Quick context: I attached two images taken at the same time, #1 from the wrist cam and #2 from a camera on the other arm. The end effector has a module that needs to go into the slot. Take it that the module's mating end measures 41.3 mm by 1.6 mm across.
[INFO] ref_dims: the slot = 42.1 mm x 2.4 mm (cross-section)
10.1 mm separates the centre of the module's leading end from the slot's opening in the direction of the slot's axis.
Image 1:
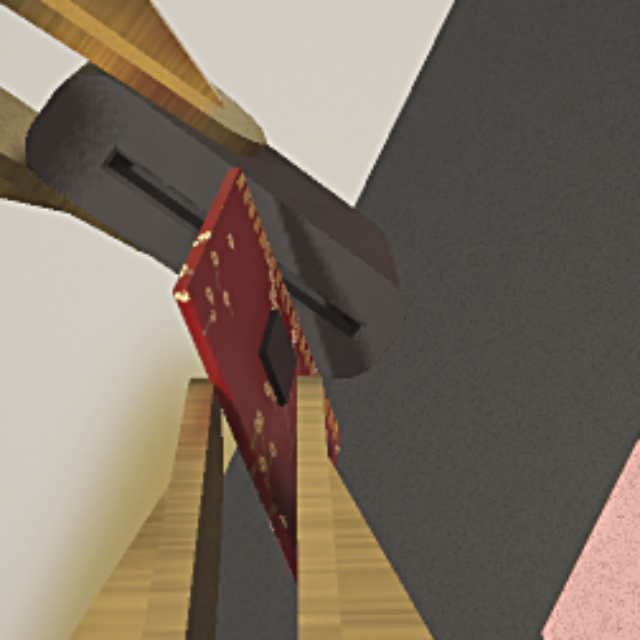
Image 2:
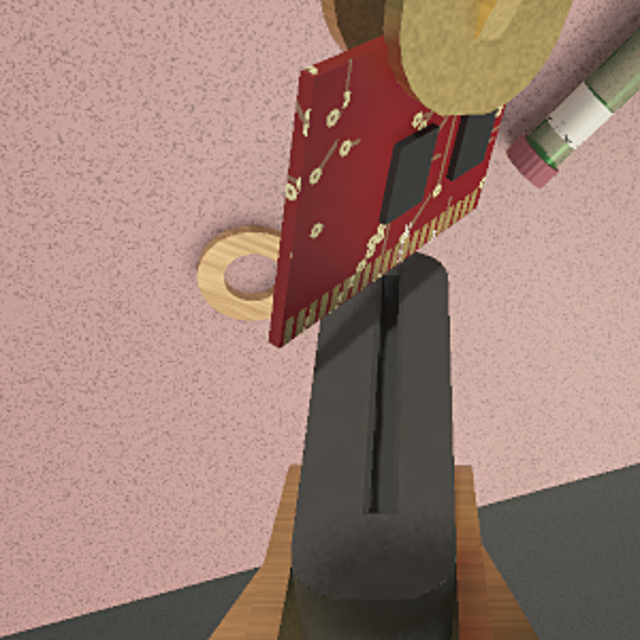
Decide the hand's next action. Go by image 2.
Swing the module's rear end 10° left, pivoting on its leading end. Turn it 35° counterclockwise, as seen from its rear end. Shift the module 8 mm towards the camera. Then slide it straight in.
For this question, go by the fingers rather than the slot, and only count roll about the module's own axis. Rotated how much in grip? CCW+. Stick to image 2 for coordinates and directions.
+18°
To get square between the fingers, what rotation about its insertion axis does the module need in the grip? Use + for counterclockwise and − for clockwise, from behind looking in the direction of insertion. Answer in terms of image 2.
-18°
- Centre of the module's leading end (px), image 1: [287, 307]
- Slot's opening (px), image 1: [237, 249]
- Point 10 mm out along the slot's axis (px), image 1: [234, 272]
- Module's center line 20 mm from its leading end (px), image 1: [266, 391]
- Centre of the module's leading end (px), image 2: [384, 268]
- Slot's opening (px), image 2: [386, 374]
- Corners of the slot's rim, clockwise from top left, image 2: [382, 271], [399, 271], [391, 509], [369, 509]
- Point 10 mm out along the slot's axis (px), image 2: [385, 312]
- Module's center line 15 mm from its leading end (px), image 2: [406, 165]
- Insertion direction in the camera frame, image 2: [-0.01, 0.75, 0.66]
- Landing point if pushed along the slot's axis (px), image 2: [385, 329]
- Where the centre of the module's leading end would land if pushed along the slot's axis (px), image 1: [288, 281]
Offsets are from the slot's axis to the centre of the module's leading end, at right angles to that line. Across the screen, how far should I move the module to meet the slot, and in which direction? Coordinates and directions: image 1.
7 mm to the left
